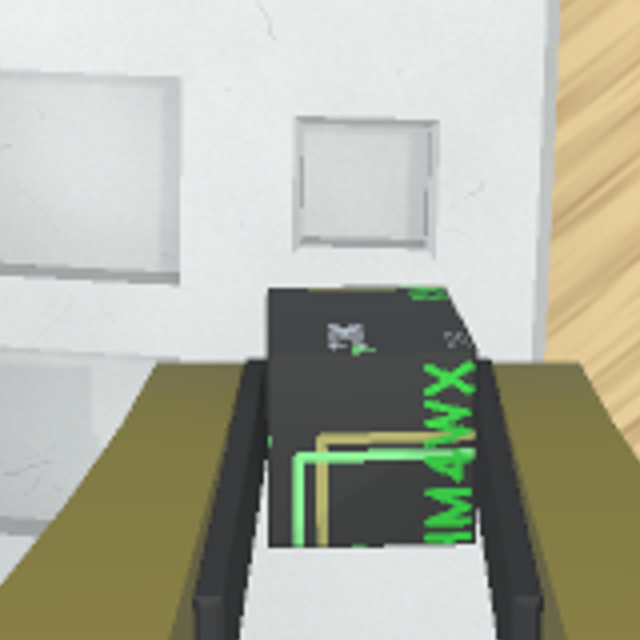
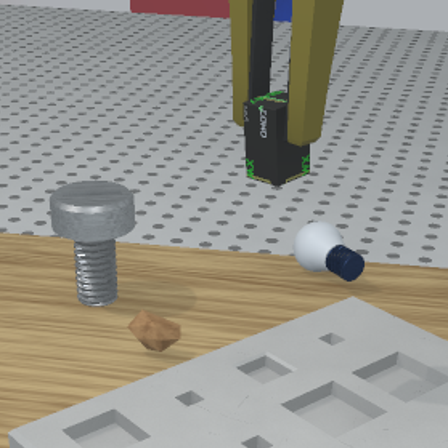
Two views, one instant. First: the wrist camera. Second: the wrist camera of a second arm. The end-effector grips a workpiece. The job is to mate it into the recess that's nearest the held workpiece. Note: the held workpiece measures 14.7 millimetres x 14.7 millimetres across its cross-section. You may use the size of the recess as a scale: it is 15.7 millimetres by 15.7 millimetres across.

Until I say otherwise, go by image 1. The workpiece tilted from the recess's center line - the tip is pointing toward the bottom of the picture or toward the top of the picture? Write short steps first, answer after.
Tip at (356,371)
20 mm back along its center line: (369,436)
If it were straight, that would be at (354,457)
The difference has a component of 21.2 px toward the top of the picture
At about 12.67 px/mm, that's 21.2 / 12.67 = 1.7 mm
Its rear end leans asin(1.7 / 20) = 5° that way, so its tip points toward the bottom of the picture
Answer: Down
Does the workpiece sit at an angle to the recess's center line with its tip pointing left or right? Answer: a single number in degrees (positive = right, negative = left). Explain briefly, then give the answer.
Tip at (356,371)
20 mm back along its center line: (369,436)
If it were straight, that would be at (354,457)
The difference has a component of 15.0 px right
At about 13.89 px/mm, that's 15.0 / 13.89 = 1.1 mm
Its rear end leans asin(1.1 / 20) = 3° that way, so its tip points left
Answer: -3
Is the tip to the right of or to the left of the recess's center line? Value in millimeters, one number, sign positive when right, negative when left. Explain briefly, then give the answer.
Tip at (356,371), recess at (365,189)
Gap along the axis ≈ 73.0 mm
Pushed straight in, it lands at (360,184)
Its miss has a component of 5.4 px left
Scale that way ≈ 8.09 px/mm
Offset = 5.4 / 8.09 = 0.7 mm
Answer: -0.7
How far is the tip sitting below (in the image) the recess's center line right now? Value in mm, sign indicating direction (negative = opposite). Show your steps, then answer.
Tip at (356,371), recess at (365,189)
Gap along the axis ≈ 73.0 mm
Pushed straight in, it lands at (360,184)
Its miss has a component of 4.6 px toward the top of the picture
Scale that way ≈ 7.83 px/mm
Offset = 4.6 / 7.83 = 0.6 mm
Answer: -0.6
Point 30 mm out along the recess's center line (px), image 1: (365,249)
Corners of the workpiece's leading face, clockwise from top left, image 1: (267,287), (444,285), (443,452), (268,455)
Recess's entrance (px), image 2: (264,367)
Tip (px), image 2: (278,175)
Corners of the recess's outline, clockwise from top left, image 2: (235,365), (265,352), (293,369), (263,382)
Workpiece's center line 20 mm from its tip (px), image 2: (276,112)
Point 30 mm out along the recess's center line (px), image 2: (269,294)
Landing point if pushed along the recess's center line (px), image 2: (264,368)
